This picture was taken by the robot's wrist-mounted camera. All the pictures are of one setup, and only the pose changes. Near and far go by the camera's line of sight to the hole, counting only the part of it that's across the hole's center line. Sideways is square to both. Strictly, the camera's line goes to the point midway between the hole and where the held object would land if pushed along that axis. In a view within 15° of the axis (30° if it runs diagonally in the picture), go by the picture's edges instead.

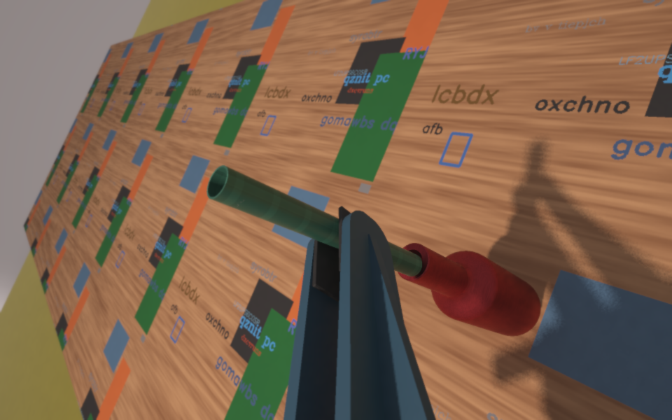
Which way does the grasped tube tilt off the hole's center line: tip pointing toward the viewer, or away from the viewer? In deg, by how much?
0°
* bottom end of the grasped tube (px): [412, 265]
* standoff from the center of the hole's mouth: 1 mm

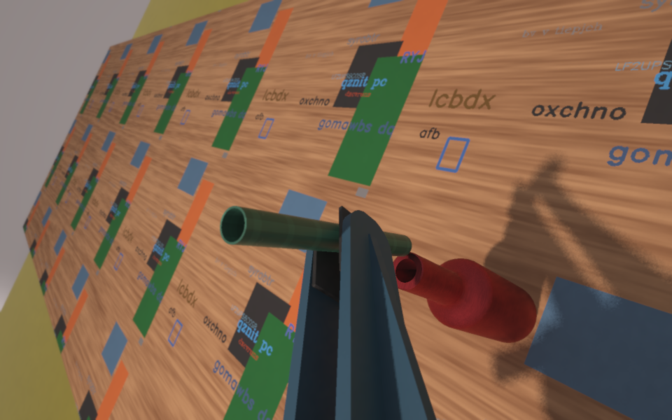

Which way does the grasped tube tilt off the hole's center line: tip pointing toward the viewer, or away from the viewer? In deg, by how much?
12° away
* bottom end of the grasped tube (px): [401, 245]
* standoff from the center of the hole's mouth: 1 mm

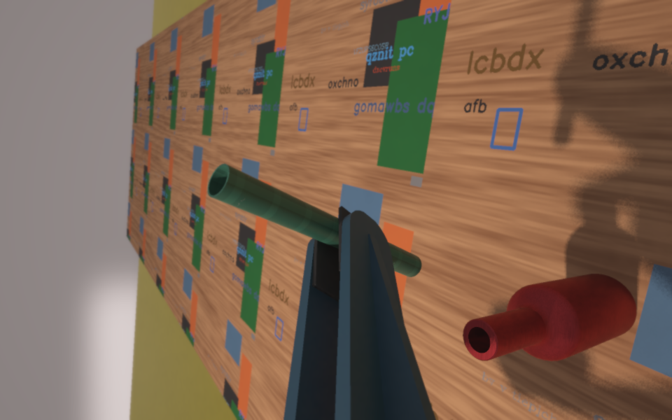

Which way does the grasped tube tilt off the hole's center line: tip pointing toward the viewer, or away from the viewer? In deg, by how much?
16° away
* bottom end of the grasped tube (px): [411, 265]
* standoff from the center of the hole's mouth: 16 mm

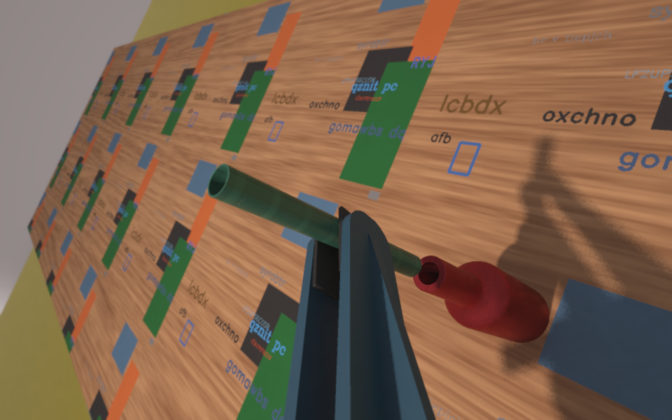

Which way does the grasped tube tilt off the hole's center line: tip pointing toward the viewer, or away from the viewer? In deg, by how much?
0°
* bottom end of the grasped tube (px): [411, 265]
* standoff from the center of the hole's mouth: 12 mm

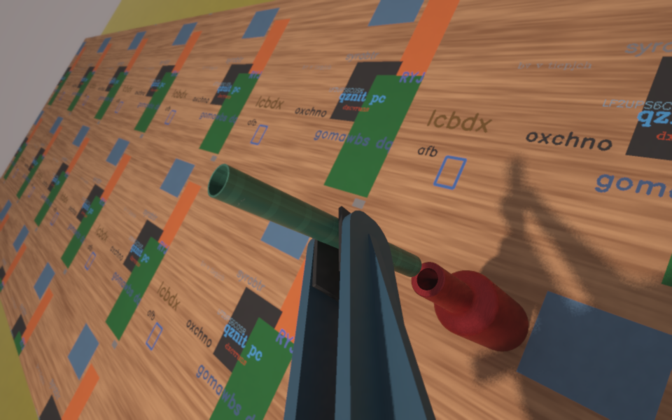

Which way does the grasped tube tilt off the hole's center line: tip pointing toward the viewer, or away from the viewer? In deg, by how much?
3° toward
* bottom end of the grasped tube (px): [411, 265]
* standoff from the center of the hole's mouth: 16 mm
